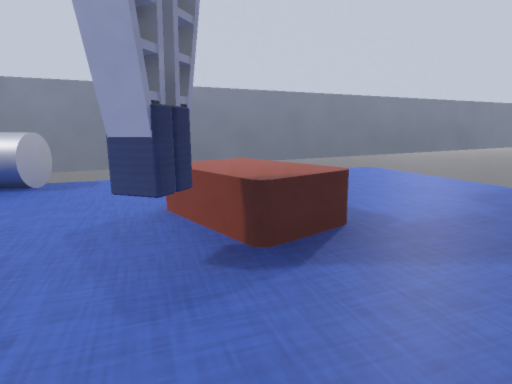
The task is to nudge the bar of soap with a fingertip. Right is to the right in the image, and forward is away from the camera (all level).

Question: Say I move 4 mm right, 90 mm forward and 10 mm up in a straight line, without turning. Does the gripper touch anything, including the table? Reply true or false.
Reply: false
